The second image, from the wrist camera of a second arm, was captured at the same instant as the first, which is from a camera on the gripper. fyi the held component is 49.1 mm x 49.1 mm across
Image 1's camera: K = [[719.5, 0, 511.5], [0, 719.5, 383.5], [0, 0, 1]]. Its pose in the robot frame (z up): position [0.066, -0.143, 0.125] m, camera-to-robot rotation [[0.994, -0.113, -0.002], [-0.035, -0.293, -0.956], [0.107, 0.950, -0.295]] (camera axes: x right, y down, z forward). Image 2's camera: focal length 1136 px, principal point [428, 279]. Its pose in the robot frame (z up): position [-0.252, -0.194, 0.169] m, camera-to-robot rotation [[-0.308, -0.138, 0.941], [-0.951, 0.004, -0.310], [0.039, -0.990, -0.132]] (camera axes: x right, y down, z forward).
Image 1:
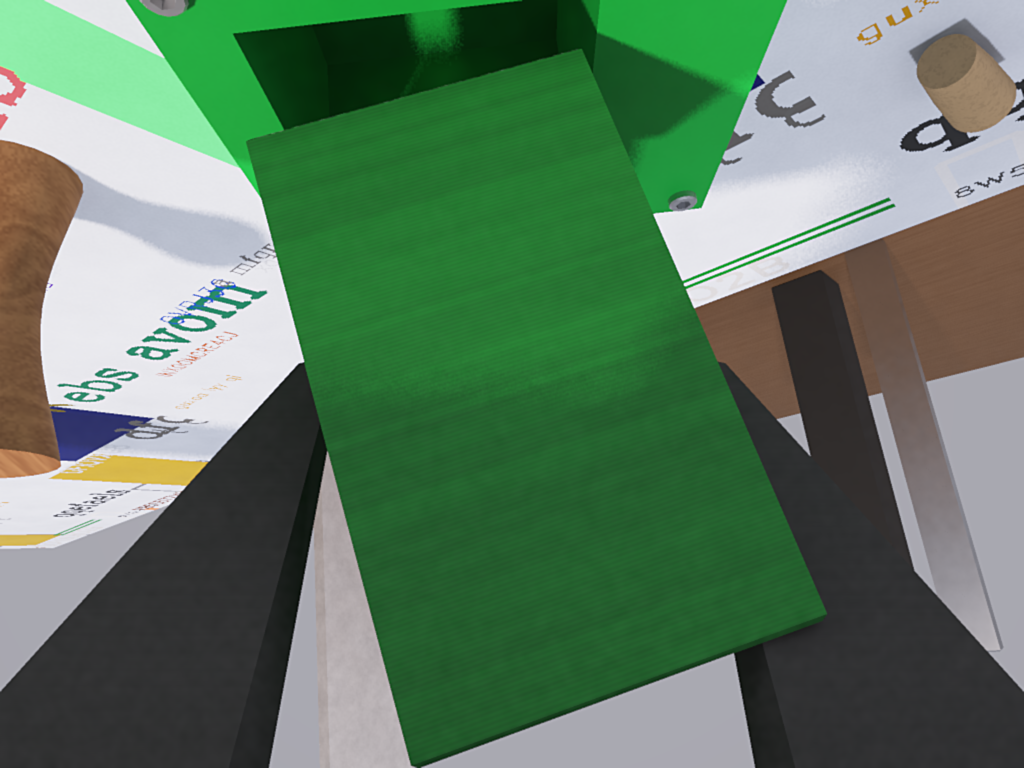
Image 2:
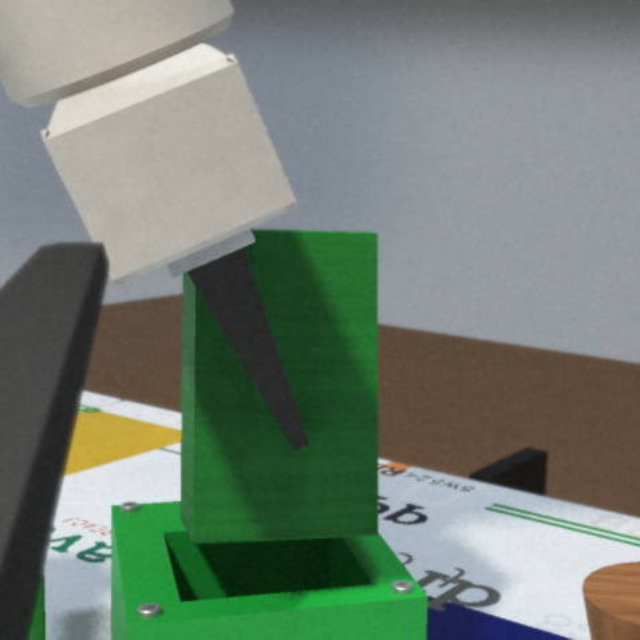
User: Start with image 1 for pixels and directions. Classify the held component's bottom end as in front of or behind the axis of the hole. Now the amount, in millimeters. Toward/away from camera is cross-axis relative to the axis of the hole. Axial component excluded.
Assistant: Behind, 3 mm
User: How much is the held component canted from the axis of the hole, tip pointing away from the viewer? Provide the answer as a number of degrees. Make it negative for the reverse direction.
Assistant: -0.3
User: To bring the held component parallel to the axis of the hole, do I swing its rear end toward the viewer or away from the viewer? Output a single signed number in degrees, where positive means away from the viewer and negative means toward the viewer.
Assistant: -0.3
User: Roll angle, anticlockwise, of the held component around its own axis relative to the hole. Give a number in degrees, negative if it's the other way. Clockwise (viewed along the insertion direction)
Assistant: -2.1
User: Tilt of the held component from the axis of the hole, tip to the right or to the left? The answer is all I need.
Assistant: Left
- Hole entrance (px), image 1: [440, 129]
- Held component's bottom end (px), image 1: [433, 185]
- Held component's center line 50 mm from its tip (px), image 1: [526, 456]
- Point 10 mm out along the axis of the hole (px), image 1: [445, 179]
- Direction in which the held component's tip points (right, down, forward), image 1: [-0.32, -0.91, 0.27]
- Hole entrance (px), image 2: [263, 557]
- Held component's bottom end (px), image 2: [274, 527]
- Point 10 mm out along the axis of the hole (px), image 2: [263, 523]
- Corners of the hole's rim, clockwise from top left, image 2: [162, 532], [330, 520], [374, 584], [180, 602]
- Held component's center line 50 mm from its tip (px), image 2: [274, 352]
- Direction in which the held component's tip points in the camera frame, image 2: [0.01, 1.00, -0.08]
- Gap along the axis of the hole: 9 mm
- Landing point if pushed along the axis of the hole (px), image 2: [273, 559]
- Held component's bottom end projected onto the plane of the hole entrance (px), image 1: [429, 139]
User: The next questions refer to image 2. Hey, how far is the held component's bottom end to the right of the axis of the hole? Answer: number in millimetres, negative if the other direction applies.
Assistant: 3
